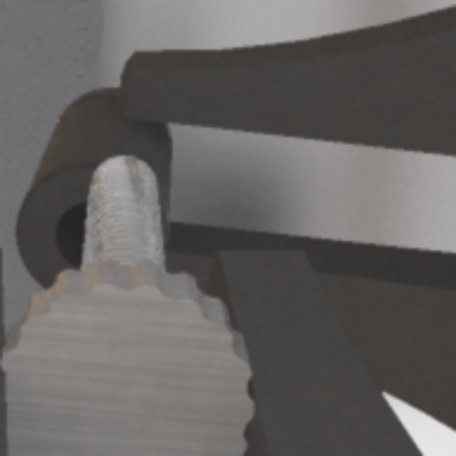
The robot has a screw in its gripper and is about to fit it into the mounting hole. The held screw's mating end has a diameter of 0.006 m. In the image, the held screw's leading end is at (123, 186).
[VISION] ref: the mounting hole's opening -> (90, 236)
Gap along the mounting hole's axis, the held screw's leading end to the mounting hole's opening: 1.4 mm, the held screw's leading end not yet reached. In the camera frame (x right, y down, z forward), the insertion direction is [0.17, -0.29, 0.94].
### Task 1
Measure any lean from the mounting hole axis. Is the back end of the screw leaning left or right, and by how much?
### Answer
Right, 3°
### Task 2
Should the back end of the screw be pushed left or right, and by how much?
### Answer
Left, 3°
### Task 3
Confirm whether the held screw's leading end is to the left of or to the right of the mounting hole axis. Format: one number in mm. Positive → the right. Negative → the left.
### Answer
2
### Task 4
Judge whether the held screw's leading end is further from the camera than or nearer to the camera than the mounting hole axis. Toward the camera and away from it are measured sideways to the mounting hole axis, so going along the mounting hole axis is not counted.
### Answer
nearer
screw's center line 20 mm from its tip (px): (123, 261)
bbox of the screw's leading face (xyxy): [91, 154, 156, 216]
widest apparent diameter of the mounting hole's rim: 73 px
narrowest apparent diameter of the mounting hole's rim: 68 px
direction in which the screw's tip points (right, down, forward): [0.13, -0.29, 0.95]
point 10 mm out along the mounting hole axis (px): (82, 274)
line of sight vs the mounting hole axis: 19°
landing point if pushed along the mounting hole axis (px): (124, 181)
